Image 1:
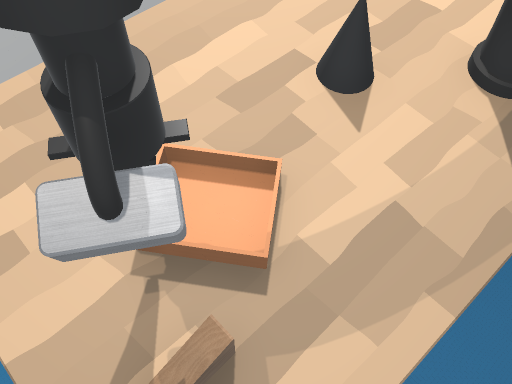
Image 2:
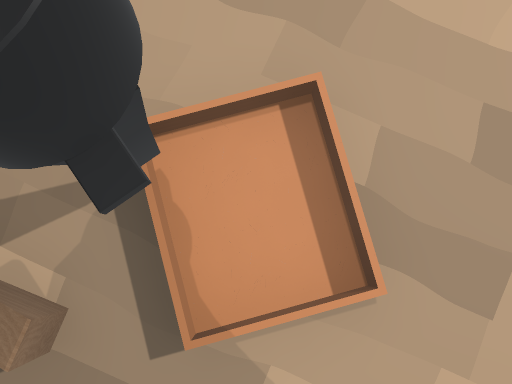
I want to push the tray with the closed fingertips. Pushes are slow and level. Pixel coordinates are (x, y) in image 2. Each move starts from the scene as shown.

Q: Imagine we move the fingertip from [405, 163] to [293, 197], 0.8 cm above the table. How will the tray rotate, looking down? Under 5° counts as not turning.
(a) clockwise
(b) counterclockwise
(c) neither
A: c

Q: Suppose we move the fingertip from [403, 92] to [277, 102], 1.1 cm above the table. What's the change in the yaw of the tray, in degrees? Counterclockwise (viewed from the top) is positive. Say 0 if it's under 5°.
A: 19

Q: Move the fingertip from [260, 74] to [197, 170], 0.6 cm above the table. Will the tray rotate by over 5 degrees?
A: Yes

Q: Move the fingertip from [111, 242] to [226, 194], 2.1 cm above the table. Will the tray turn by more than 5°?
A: Yes.

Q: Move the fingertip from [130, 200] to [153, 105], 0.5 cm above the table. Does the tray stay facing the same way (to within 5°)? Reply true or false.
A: false

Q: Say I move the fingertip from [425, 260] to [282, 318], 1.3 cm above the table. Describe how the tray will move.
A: It slides, and turns clockwise by about 35° (seen from above).

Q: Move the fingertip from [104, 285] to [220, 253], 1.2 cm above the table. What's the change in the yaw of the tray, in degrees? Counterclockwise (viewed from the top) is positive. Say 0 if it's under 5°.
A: 13

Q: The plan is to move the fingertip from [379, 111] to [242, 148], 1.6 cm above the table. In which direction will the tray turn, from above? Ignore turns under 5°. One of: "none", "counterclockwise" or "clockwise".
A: counterclockwise

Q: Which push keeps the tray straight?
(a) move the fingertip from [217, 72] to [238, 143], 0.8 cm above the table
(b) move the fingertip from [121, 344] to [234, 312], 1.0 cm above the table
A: (a)
